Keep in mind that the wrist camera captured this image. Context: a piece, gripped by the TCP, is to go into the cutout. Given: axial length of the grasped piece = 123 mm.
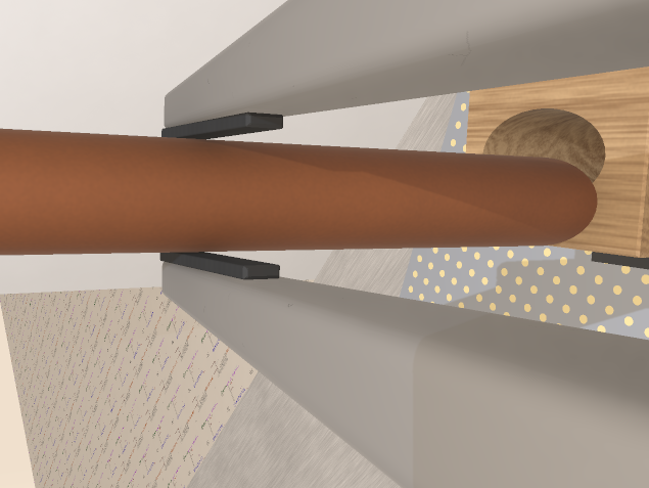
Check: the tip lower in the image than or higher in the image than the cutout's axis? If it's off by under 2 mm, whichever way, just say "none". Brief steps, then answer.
Tip at [534, 201], cutout at [538, 156]
Gap along the axis ≈ 0.4 mm
Pushed straight in, it lands at [536, 201]
Its miss has a component of 45.7 px toward the bottom of the picture
Scale that way ≈ 4.65 px/mm
Offset = 45.7 / 4.65 = 9.8 mm
Final answer: lower

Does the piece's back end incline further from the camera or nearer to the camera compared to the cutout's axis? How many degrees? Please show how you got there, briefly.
If it were straight, the piece would be seen about 41° from end-on
It's seen about 42° from end-on
Its back end leans 42 - 41 = 1° further from the camera, so its tip points nearer to the camera
Final answer: 1° further

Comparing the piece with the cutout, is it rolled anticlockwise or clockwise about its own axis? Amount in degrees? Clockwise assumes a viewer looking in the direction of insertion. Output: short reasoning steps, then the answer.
Across its tip, its midline runs from [532, 245] to [536, 157]
Matched to the cutout, that would run from [531, 245] to [538, 157]
So it's rolled about 3° anticlockwise
Final answer: 3° anticlockwise

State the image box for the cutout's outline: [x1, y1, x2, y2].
[482, 108, 605, 203]

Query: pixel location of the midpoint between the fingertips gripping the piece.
[175, 195]

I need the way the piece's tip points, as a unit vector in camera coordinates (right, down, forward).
[0.90, -0.01, 0.44]

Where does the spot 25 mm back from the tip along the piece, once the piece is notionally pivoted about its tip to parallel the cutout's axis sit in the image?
[447, 200]

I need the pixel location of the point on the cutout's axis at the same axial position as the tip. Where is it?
[537, 156]
